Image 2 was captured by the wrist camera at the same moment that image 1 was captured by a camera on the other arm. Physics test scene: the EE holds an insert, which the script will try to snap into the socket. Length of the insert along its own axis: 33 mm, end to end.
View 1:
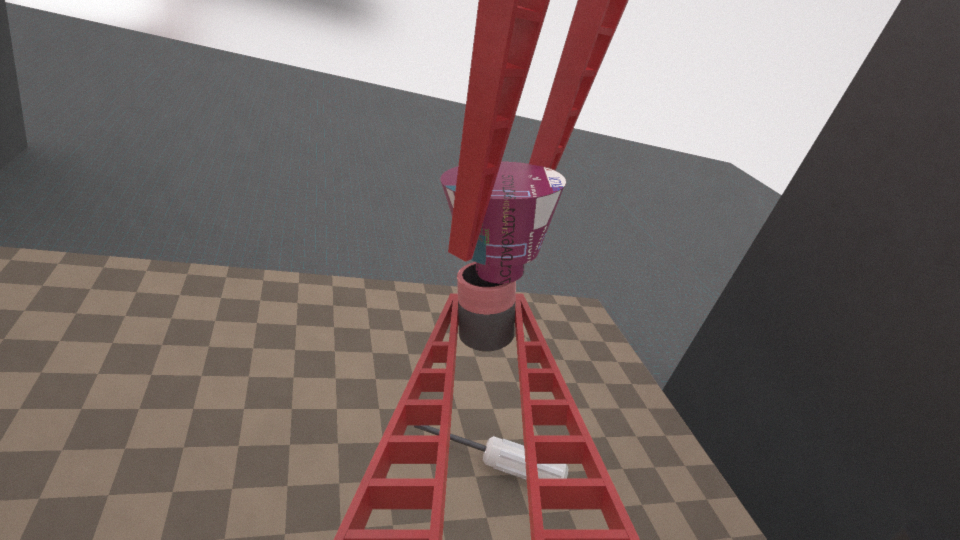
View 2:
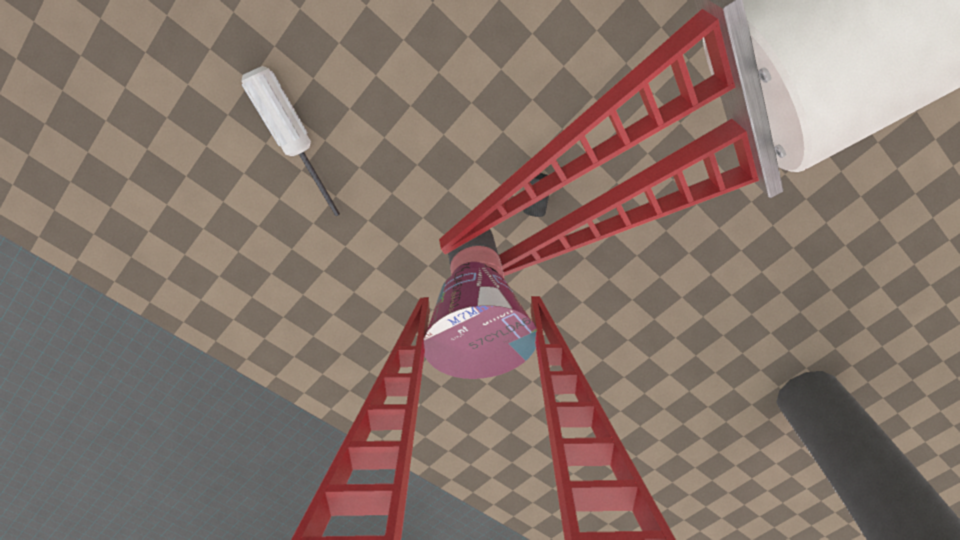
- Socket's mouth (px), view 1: [486, 274]
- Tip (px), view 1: [500, 272]
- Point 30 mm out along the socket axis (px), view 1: [486, 192]
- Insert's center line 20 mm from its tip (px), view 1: [501, 218]
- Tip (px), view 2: [472, 276]
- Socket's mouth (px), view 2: [478, 281]
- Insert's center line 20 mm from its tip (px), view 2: [477, 315]
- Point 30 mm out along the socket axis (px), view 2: [491, 340]
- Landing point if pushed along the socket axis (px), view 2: [472, 275]
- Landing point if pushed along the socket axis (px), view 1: [500, 273]
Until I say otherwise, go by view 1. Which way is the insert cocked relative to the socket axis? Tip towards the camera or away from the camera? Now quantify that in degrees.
3.0° towards
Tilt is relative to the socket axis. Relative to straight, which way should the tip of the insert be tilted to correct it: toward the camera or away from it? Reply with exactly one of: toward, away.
away
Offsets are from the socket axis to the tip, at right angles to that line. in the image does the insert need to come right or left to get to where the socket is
left
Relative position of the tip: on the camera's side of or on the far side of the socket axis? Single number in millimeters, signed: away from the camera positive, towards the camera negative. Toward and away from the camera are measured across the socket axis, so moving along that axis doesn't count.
0.4
